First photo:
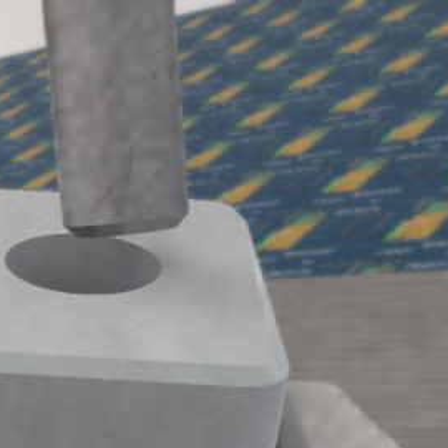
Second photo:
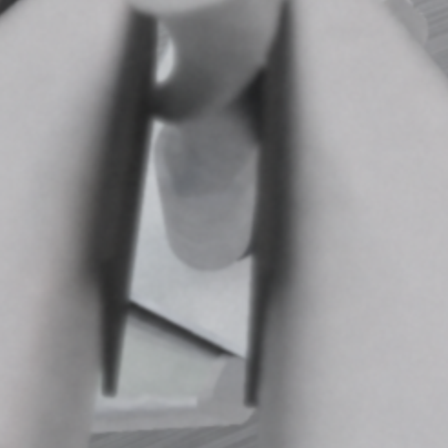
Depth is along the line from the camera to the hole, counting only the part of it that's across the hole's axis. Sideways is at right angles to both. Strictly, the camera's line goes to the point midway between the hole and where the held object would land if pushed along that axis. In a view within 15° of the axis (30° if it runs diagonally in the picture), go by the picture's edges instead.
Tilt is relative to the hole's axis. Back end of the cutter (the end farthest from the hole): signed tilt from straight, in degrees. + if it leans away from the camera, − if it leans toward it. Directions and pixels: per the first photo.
17.5°

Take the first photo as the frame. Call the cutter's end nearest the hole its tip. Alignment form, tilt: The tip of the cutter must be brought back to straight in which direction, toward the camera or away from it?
The tip must be brought back 17.5° away from the camera.

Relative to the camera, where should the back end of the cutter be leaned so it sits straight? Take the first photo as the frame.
Toward the camera

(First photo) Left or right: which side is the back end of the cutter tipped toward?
Left

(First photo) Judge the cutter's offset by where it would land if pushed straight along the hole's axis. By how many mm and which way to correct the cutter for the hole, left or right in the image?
2.9 mm left

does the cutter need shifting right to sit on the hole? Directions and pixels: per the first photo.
no
